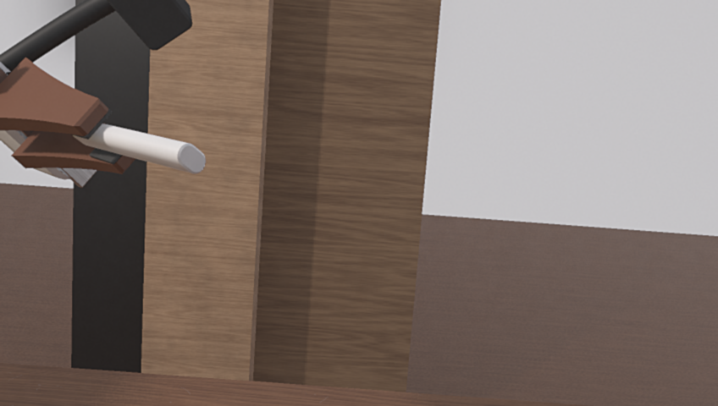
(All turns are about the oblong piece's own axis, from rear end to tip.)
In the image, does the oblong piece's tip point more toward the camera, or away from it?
Toward
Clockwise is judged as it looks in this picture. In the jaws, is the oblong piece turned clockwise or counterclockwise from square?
Counterclockwise
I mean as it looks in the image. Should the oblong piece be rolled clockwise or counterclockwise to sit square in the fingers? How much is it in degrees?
Clockwise, 8°
